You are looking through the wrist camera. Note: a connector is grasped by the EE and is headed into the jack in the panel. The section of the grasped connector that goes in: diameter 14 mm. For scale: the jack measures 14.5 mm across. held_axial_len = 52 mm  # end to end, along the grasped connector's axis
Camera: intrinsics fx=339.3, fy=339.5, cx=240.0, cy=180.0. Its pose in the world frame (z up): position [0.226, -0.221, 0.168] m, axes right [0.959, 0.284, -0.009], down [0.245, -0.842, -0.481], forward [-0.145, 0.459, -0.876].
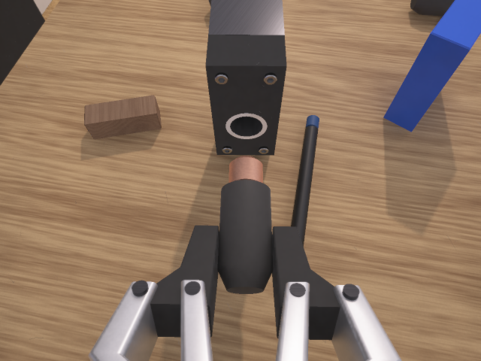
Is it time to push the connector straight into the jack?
Yes. It's lined up and straight, so push it straight in.
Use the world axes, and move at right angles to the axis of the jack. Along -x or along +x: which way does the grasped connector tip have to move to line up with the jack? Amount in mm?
0.0 mm
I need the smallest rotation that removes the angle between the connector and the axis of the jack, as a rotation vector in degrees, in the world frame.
[0, 0, 0]
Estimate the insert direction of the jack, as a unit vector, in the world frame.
[-0.27, 0.96, 0.00]
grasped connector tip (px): (246, 161)
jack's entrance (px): (246, 126)
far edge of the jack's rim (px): (246, 136)
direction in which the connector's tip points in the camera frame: [0.01, -0.88, 0.48]
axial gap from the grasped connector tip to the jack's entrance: 18.3 mm
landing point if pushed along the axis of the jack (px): (246, 127)
